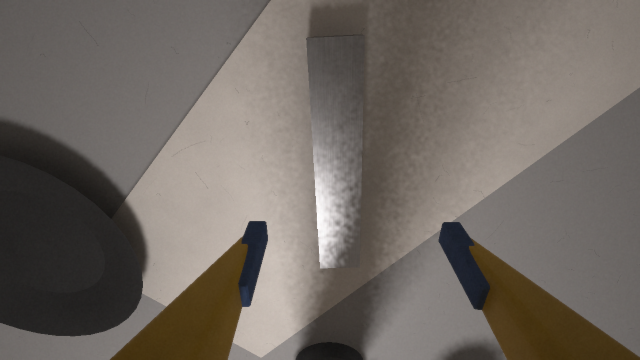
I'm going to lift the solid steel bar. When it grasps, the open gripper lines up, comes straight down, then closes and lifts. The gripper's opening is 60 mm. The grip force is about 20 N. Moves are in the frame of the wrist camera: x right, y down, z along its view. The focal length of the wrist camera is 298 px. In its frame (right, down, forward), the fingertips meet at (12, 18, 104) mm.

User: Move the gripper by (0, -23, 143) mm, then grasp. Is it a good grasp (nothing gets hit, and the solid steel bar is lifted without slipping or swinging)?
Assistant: Yes.
